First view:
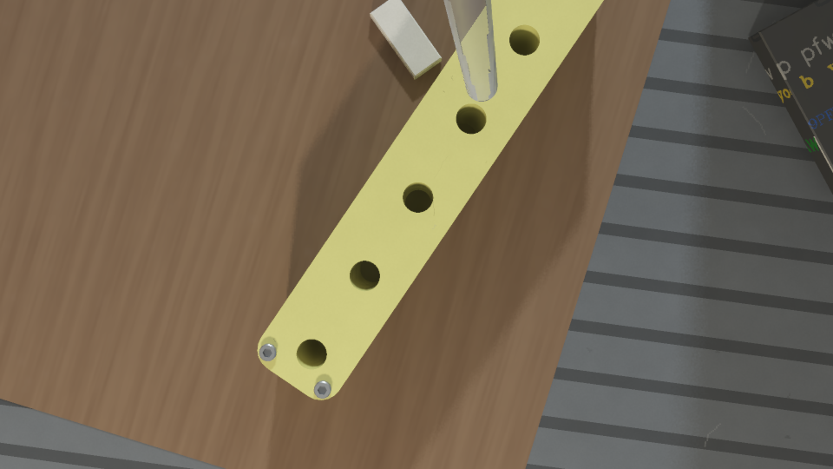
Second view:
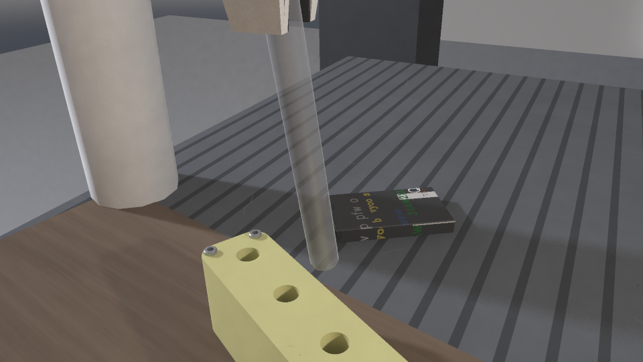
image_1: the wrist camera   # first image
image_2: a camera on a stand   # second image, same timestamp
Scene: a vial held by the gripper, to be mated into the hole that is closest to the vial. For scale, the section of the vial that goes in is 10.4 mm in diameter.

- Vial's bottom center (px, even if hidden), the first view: [482, 86]
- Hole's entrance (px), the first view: [471, 118]
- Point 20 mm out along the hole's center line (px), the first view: [475, 109]
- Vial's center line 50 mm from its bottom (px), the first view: [472, 29]
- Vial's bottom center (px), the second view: [324, 261]
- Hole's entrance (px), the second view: [334, 342]
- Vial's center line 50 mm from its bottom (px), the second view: [304, 142]
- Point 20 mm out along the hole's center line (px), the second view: [334, 303]
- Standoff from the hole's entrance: 38.1 mm
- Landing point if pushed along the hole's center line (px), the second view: [326, 339]
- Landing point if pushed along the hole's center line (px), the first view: [472, 108]
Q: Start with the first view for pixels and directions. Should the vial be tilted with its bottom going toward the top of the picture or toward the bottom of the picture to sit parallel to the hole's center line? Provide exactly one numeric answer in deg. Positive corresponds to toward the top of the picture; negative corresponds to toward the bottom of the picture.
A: 4
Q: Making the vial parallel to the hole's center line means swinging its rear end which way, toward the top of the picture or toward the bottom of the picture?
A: Down
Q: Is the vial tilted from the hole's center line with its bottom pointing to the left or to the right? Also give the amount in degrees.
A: Right, 8°
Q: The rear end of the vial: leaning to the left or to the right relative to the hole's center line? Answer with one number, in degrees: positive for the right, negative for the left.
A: -8
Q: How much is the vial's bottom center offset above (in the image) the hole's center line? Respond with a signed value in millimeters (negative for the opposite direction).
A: 3.9
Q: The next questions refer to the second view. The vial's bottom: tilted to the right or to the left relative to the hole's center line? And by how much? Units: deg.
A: Right, 7°
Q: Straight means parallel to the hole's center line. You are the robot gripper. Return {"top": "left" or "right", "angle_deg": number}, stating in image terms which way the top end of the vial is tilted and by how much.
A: {"top": "left", "angle_deg": 7}
